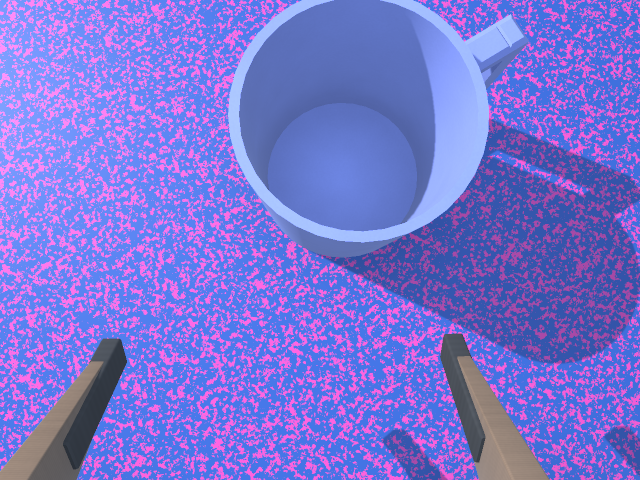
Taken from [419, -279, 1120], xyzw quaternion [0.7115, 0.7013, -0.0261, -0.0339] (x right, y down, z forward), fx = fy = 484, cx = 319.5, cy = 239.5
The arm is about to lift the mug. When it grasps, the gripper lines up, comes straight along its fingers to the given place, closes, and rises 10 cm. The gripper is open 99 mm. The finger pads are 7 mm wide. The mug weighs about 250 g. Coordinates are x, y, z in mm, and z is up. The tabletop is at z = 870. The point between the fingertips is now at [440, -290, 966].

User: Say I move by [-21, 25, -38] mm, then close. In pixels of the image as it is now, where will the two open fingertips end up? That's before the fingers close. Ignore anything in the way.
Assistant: [228, 282] and [478, 279]

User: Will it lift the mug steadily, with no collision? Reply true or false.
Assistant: false

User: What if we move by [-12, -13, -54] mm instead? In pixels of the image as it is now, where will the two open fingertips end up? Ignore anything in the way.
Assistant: [144, 303] and [378, 300]

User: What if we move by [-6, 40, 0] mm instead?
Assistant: [252, 327] and [565, 322]
